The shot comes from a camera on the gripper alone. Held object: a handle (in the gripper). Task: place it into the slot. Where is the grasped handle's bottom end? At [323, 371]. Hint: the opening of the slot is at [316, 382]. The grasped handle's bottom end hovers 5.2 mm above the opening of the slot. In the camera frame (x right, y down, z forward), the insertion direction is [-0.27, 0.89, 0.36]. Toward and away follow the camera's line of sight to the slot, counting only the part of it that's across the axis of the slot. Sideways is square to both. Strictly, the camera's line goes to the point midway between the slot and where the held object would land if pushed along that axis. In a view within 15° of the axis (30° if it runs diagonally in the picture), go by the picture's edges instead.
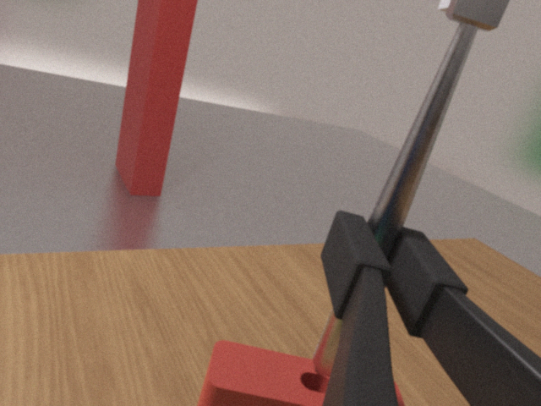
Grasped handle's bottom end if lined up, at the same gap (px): [321, 370]
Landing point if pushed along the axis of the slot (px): [318, 383]
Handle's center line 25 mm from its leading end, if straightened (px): [349, 309]
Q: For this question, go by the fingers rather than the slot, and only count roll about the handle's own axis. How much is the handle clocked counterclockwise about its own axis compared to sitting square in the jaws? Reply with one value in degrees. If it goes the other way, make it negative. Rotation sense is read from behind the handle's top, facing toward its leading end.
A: 0
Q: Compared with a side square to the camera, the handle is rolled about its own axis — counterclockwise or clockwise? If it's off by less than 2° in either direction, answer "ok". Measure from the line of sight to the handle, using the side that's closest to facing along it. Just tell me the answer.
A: Counterclockwise
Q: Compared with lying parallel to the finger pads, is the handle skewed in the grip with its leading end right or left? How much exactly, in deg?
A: 0°
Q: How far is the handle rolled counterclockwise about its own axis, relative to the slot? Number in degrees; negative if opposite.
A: 0
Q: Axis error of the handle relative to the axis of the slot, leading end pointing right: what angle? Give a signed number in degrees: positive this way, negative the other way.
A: 0
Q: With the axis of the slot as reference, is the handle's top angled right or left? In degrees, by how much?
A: 0°
